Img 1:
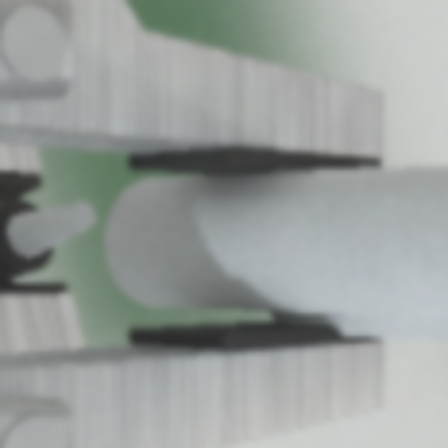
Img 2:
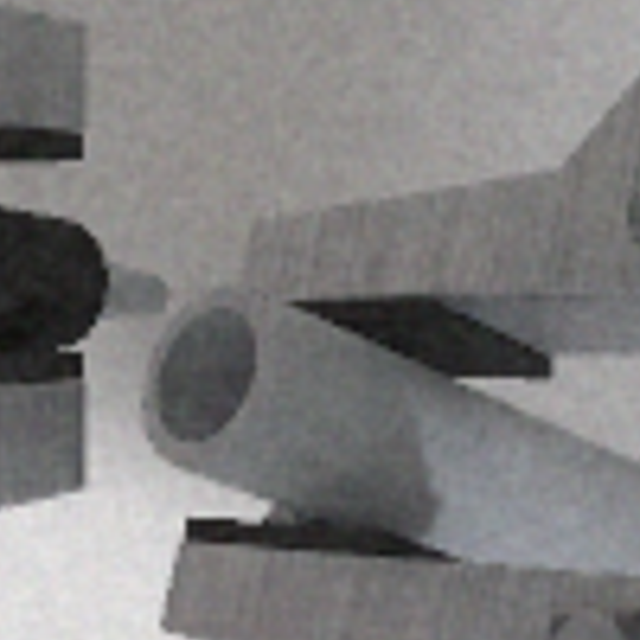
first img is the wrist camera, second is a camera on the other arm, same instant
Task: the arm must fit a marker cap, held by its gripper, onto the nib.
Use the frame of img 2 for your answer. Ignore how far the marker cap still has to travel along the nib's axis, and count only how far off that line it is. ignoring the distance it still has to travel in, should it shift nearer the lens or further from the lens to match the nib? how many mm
nearer the lens, 0.9 mm
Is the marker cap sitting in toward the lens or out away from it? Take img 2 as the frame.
out
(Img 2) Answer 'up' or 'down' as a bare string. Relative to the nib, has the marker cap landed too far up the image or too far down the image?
down
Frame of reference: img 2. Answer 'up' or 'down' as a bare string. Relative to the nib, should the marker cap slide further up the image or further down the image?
up
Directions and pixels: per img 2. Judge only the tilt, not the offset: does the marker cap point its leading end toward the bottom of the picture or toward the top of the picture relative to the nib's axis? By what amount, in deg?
up, 13°
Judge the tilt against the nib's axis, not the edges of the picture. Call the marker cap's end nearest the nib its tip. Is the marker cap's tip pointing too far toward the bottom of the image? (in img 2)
No
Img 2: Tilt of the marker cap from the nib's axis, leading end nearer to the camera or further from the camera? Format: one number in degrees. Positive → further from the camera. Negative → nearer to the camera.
10
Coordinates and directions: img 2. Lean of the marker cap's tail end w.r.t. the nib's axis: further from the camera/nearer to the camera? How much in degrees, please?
nearer, 10°
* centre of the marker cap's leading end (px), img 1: (156, 242)
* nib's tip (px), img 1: (85, 214)
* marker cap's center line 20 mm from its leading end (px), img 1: (327, 241)
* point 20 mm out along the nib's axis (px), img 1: (267, 153)
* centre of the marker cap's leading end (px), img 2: (205, 374)
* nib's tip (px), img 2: (152, 295)
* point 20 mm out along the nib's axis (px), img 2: (369, 321)
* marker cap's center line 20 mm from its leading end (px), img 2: (437, 468)
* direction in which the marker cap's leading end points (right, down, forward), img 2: [-0.66, -0.32, -0.68]
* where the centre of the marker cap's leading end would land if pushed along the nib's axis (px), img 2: (132, 368)
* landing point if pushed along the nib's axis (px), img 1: (103, 259)
